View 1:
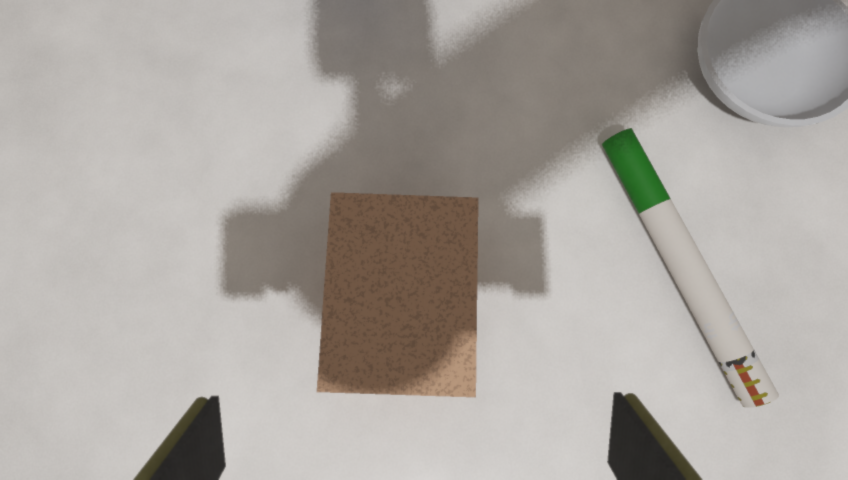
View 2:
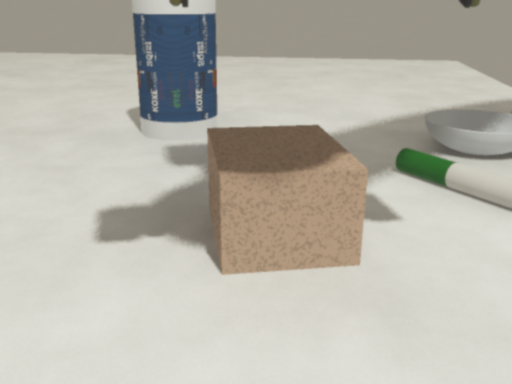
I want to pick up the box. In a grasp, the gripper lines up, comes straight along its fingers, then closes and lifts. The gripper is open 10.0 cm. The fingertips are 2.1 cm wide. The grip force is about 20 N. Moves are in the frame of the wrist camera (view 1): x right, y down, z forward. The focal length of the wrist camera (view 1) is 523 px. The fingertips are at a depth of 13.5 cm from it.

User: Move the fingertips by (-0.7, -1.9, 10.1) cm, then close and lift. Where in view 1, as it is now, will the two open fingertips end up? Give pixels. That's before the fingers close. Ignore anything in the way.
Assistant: (293, 306) and (514, 305)

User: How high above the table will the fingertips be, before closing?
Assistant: 1.8 cm

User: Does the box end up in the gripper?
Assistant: Yes
